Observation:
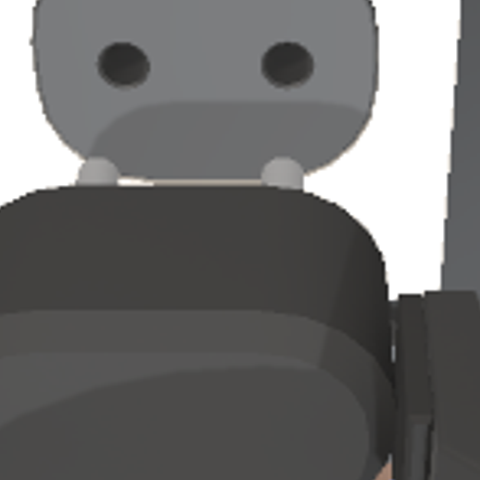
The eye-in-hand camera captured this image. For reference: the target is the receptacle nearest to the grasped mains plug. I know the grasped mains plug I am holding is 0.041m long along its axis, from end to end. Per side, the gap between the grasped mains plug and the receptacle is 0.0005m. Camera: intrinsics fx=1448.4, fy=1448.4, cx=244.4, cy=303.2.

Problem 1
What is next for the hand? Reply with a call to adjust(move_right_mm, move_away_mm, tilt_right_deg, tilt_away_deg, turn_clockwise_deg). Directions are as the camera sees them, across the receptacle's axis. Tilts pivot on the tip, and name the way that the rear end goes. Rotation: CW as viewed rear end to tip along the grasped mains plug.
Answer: adjust(0.1, -0.2, 0, 0, 0)
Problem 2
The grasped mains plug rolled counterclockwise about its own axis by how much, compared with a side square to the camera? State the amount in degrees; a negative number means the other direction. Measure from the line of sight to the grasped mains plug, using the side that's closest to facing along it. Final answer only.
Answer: +9
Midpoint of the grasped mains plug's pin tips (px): (190, 173)
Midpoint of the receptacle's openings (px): (205, 65)
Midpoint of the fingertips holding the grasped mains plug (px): (165, 366)
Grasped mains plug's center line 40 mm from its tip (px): (157, 436)
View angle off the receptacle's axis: 28°
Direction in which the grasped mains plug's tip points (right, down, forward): [0.04, -0.61, 0.79]
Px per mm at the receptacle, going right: 8.7
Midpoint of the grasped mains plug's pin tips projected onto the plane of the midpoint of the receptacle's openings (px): (204, 67)
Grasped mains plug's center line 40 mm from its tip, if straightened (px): (157, 436)
